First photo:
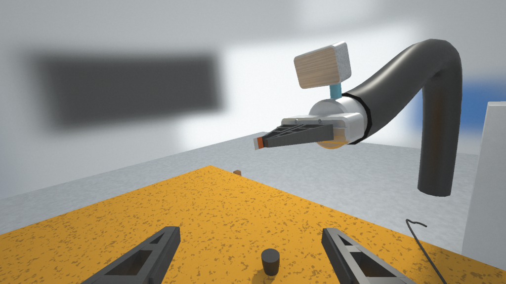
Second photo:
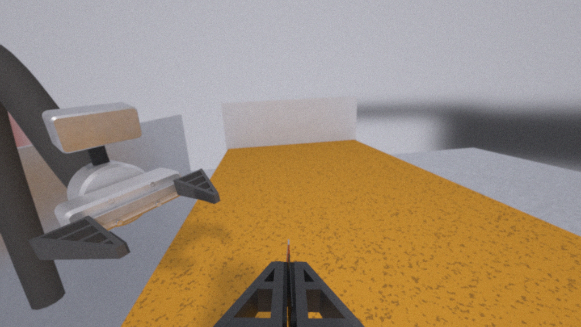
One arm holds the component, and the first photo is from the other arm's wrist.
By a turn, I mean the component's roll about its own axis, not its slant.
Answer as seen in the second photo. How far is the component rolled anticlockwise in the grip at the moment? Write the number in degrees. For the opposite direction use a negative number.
-4

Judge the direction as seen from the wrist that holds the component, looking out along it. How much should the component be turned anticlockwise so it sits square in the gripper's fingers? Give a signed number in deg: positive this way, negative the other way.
4

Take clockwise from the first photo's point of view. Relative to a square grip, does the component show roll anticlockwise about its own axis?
yes
